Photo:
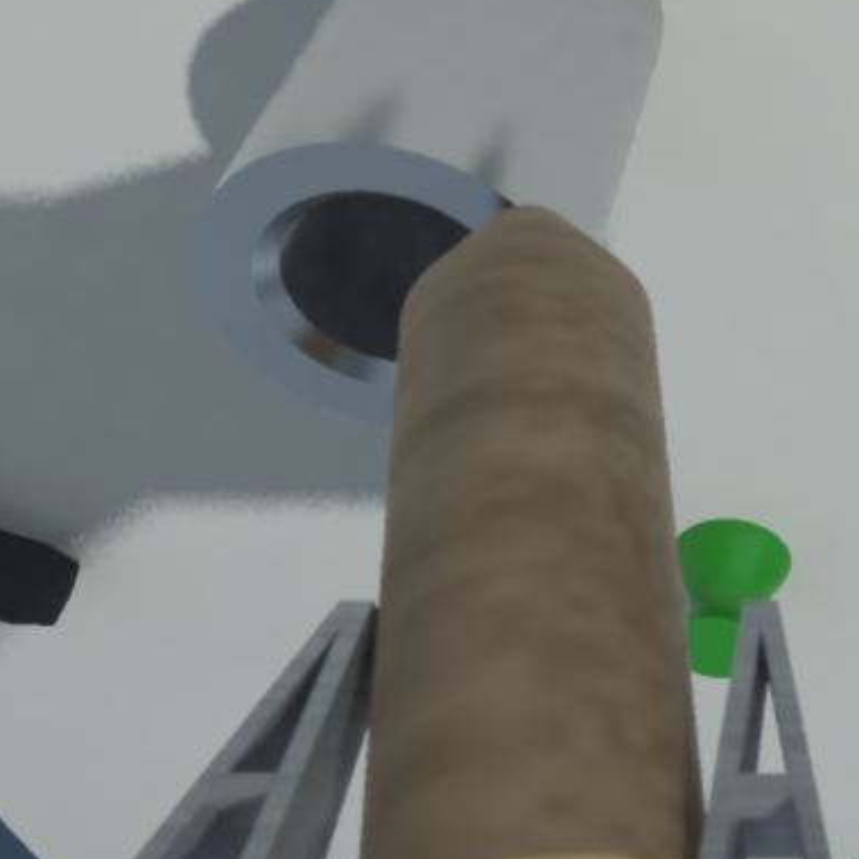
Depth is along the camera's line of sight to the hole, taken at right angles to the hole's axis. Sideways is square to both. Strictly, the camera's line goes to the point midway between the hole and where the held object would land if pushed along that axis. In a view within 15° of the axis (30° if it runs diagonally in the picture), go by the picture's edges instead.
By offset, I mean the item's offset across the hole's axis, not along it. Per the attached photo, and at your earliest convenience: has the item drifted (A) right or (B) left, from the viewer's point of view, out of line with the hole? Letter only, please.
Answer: A
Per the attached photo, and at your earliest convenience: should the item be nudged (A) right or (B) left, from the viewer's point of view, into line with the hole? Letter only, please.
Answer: B
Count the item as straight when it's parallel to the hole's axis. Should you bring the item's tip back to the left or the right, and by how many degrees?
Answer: The right, 12°
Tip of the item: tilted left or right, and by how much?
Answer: Left by 12°
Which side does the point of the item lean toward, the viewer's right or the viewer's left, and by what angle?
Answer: The viewer's left, 12°
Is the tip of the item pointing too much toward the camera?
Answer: No
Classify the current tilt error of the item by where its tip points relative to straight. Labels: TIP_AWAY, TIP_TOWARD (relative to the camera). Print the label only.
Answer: TIP_AWAY
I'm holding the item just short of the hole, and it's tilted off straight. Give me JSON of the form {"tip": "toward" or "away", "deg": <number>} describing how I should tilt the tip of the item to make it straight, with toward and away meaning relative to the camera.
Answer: {"tip": "toward", "deg": 6}
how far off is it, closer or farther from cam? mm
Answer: closer, 15.8 mm
